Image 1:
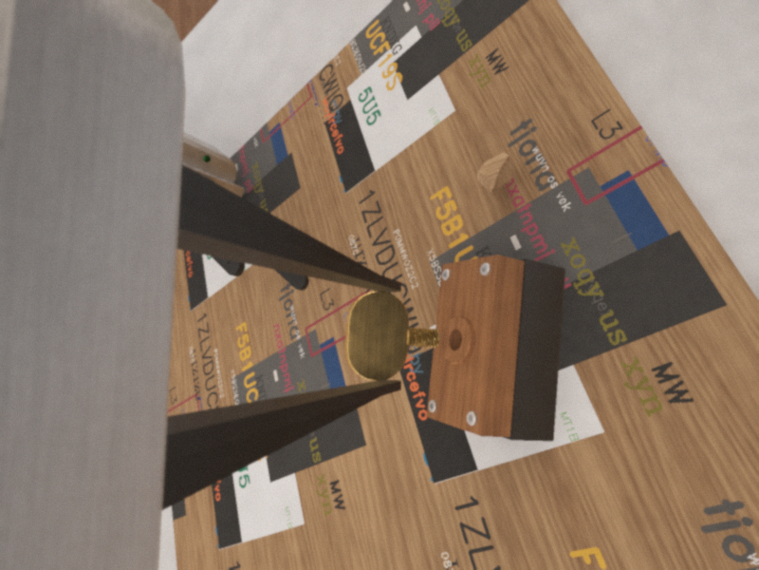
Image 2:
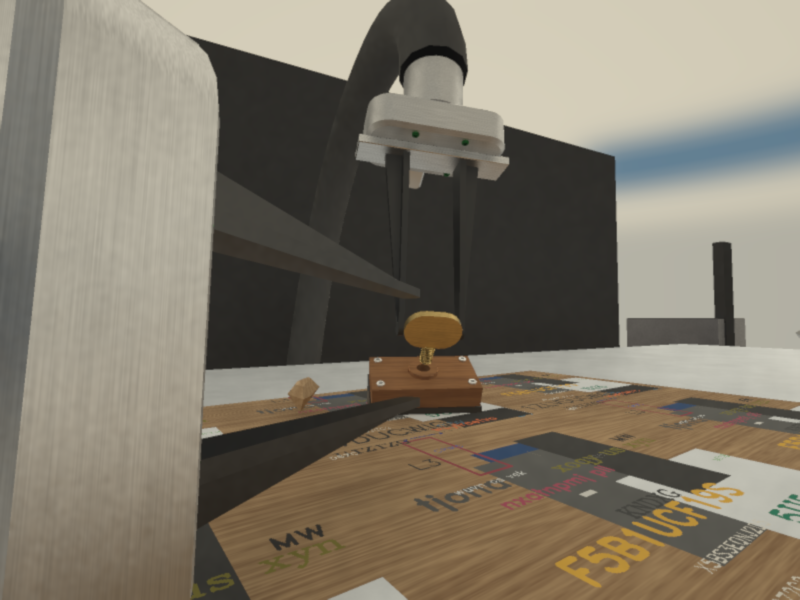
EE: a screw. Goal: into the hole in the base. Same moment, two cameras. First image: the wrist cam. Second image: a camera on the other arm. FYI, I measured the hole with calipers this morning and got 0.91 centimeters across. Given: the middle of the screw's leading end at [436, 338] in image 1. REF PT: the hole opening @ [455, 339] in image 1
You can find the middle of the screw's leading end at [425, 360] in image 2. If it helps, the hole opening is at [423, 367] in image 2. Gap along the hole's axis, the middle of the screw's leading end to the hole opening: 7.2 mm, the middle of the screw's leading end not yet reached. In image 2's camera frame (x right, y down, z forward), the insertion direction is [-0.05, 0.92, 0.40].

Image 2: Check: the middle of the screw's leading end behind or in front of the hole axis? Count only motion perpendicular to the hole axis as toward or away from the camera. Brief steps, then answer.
Image 2: tip at [425, 360], hole at [423, 367]
Image 1: tip at [436, 338], hole at [455, 339]
Let g be the gap along the axis, d the offset away from image 2's camera, and s the offset to the right in image 2
s ≈ 0.9 mm
In image 2 it looks 4.6 mm out along the axis: 0.85 g + 0.53 d = 4.6
In image 1 it looks 7.7 mm out along the axis: 0.81 g - 0.58 d + 0.1 s = 7.7
Solving: g = 7.3 mm, d = -3.0 mm
So: in front

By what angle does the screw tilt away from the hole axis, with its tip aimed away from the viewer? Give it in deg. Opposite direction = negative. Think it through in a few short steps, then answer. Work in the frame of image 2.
If it were straight, the screw would be seen about 59° from end-on
It's seen about 49° from end-on
Its rear end leans 59 - 49 = 10° toward the viewer, so its tip points away from the viewer
So: 10

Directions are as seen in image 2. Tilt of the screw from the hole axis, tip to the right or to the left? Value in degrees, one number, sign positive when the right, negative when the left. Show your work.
Tip at [425, 360]
30 mm back along its center line: [434, 324]
If it were straight, that would be at [428, 319]
The difference has a component of 5.8 px to the right
At about 1.64 px/mm, that's 5.8 / 1.64 = 3.5 mm
Its rear end leans asin(3.5 / 30) = 7° that way, so its tip points to the left
So: -7
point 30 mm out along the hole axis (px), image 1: [392, 331]
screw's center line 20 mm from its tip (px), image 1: [390, 336]
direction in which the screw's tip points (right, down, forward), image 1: [0.97, 0.07, 0.25]
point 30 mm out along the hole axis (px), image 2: [426, 327]
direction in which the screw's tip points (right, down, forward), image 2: [-0.15, 0.81, 0.56]
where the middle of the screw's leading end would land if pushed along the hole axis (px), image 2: [424, 370]
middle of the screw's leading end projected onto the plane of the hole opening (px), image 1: [450, 340]

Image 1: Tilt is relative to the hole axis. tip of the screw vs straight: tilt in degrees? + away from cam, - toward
-11°

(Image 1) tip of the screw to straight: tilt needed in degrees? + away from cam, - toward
+11°
